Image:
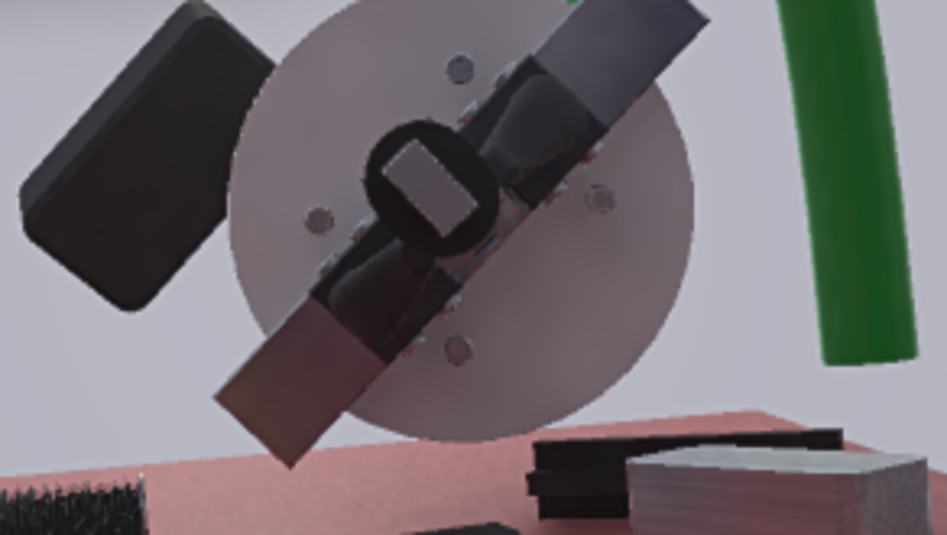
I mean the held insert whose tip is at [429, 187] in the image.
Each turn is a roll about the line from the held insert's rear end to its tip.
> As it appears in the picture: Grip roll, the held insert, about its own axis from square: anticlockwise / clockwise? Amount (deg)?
3° clockwise
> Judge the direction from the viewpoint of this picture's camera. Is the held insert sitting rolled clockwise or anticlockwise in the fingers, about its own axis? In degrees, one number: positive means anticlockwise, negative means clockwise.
-3
